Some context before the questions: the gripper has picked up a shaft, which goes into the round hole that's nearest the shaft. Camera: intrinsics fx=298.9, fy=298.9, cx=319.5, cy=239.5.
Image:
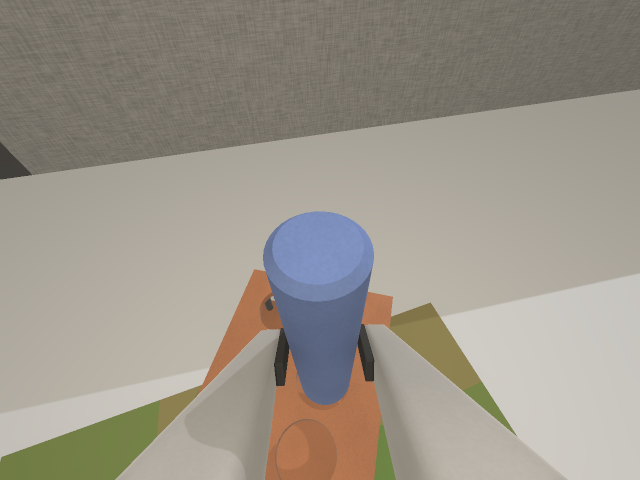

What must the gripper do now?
Shift the shaft 4 mm toward the top of the picture. Then guide it straight in.
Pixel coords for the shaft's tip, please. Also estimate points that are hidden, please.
(325,378)
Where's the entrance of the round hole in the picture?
(322,379)
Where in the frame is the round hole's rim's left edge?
(295,379)
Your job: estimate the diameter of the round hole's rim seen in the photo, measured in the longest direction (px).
58
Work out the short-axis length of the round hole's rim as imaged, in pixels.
54
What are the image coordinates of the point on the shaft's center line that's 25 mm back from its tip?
(324,359)
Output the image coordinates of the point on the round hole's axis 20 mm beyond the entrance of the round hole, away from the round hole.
(321,366)
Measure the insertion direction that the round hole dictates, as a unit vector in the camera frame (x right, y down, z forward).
[0.03, 0.62, 0.78]
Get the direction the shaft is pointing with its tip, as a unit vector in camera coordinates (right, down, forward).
[0.03, 0.62, 0.78]
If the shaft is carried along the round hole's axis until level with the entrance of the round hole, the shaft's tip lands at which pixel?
(325,388)
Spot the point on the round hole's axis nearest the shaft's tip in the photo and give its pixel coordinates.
(321,368)
